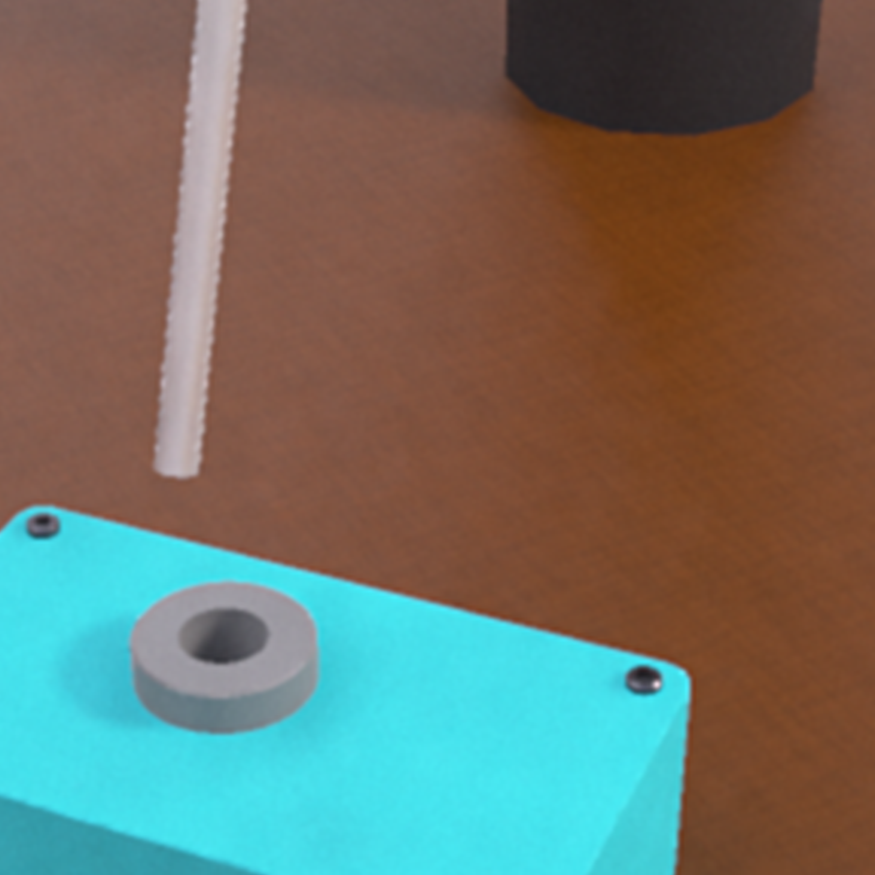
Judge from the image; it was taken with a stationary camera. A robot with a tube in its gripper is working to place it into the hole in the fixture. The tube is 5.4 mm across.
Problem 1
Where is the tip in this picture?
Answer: (176, 469)

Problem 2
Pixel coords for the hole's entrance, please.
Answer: (223, 635)

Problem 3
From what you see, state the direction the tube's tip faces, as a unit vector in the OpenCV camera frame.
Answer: [-0.10, 0.91, 0.40]

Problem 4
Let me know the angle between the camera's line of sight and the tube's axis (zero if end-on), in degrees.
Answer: 71

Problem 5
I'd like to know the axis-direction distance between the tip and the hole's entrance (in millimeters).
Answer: 24

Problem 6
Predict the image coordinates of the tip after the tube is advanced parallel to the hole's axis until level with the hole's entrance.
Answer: (186, 624)

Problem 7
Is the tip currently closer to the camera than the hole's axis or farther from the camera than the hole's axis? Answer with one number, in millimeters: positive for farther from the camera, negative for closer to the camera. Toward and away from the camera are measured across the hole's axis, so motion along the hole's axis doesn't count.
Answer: 3

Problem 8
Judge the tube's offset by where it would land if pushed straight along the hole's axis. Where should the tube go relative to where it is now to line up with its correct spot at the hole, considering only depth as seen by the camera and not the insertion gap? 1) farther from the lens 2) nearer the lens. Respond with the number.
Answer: 2

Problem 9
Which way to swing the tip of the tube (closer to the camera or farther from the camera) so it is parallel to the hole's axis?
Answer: Farther

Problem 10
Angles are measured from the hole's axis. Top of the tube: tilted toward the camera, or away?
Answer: Away
